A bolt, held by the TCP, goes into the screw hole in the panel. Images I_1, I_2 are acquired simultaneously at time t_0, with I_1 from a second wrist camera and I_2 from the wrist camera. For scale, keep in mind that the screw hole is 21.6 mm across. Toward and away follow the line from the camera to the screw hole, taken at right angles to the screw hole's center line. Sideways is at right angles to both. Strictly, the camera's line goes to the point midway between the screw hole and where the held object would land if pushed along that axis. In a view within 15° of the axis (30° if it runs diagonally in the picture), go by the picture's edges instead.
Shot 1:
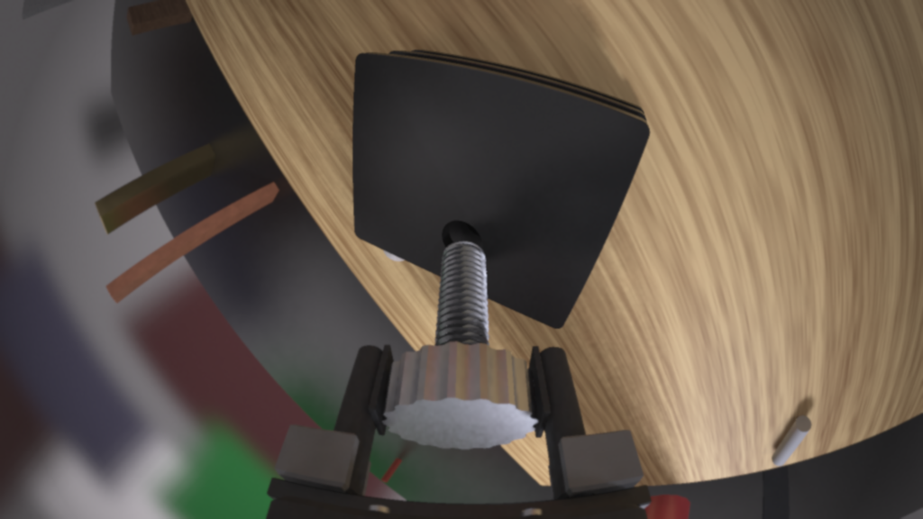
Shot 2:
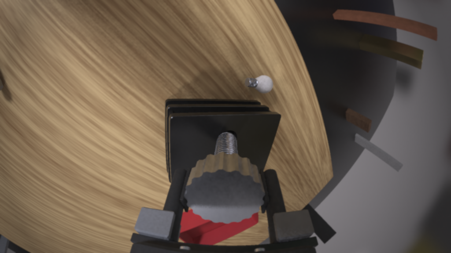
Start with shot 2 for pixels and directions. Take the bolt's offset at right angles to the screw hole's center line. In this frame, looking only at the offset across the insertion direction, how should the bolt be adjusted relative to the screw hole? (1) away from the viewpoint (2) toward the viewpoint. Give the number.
1
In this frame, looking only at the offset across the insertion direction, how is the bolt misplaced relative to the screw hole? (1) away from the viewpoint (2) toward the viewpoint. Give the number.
2
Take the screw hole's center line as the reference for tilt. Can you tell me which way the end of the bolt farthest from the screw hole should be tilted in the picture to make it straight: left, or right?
Right
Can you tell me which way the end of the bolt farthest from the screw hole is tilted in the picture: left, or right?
Left
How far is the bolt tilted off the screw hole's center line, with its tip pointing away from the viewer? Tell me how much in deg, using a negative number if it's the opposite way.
21
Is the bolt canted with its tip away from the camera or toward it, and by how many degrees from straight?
Tip away from the camera, 21°
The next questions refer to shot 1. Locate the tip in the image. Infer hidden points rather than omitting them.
(463, 256)
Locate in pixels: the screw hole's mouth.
(461, 241)
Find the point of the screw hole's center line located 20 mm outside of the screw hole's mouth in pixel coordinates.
(440, 262)
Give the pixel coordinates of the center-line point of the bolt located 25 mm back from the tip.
(462, 297)
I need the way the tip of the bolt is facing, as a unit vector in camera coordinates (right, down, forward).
[0.02, -0.67, 0.74]
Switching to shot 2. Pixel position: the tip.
(226, 140)
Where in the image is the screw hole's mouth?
(227, 139)
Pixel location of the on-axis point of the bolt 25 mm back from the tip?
(226, 153)
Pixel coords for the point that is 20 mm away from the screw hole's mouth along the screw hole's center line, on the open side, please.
(236, 149)
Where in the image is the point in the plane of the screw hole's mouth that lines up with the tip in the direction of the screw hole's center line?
(224, 137)
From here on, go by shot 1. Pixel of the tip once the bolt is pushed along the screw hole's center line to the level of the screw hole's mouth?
(470, 249)
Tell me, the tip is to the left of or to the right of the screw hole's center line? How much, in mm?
5.6 mm right
